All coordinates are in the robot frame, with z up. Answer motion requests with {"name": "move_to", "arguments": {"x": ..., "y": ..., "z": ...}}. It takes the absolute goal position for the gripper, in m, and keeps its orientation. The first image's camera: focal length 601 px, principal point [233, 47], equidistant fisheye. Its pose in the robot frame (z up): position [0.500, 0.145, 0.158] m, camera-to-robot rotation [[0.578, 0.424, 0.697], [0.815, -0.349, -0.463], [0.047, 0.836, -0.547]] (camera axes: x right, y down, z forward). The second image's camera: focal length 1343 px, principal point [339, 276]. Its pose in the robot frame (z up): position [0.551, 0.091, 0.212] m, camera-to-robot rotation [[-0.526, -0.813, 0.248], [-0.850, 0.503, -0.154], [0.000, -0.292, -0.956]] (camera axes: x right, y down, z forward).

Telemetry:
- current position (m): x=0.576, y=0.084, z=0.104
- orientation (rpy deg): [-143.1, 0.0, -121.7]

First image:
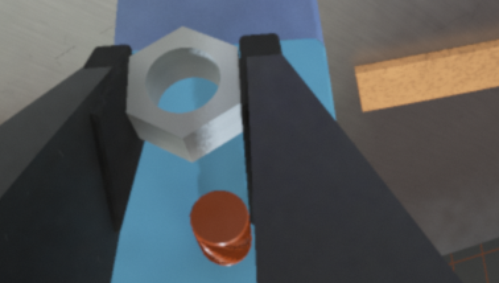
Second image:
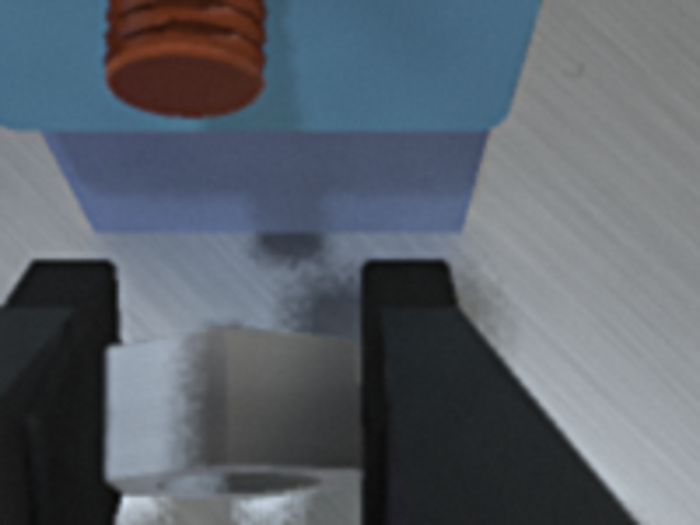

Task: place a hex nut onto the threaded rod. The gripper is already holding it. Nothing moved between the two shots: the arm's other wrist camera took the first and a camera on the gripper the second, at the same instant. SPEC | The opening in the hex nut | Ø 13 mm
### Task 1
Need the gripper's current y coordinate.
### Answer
0.084 m
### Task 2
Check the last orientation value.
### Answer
[-143.1, 0.0, -121.7]
